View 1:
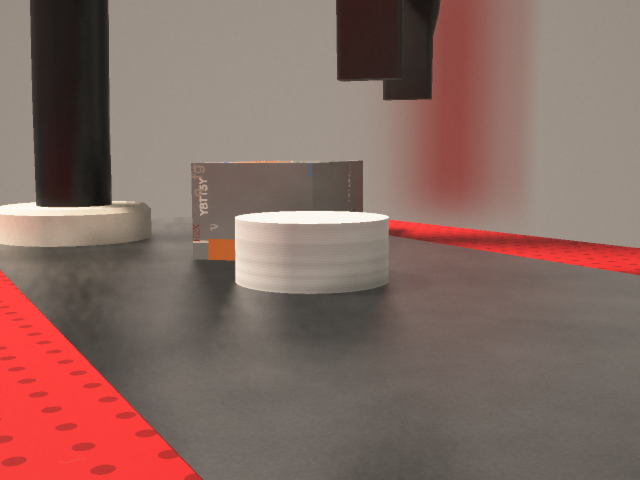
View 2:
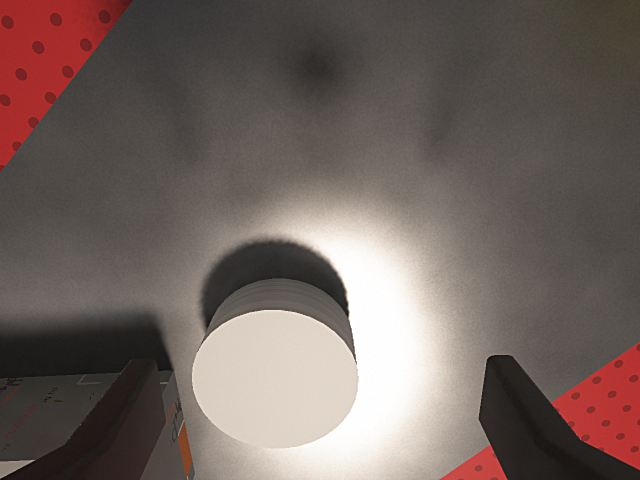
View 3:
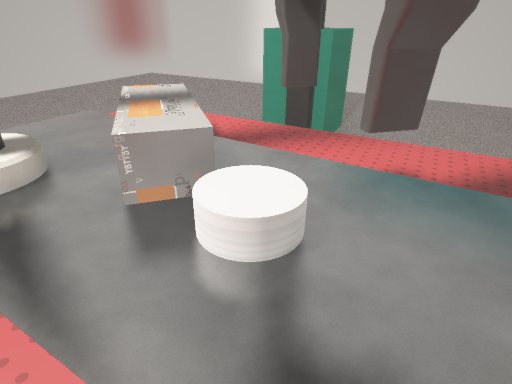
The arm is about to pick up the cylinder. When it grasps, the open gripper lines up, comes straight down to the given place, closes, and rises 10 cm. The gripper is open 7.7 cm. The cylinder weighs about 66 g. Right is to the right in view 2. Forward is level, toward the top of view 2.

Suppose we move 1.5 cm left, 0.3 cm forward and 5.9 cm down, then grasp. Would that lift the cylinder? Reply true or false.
false

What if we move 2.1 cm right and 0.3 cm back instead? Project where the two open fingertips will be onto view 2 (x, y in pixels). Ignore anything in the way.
(250, 402) and (568, 399)

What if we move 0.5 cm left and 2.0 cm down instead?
(166, 345) and (438, 342)
